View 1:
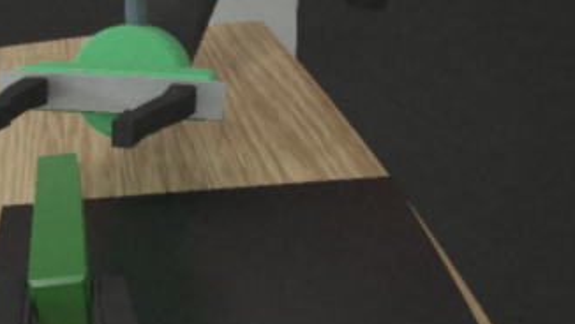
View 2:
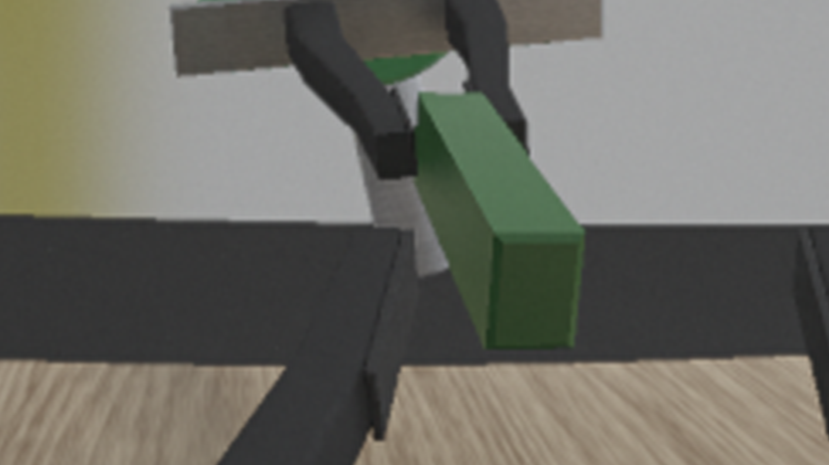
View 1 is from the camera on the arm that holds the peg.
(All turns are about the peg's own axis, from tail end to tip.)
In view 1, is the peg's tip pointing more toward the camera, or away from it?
away
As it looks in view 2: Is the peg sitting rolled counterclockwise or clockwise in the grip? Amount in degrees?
7° clockwise
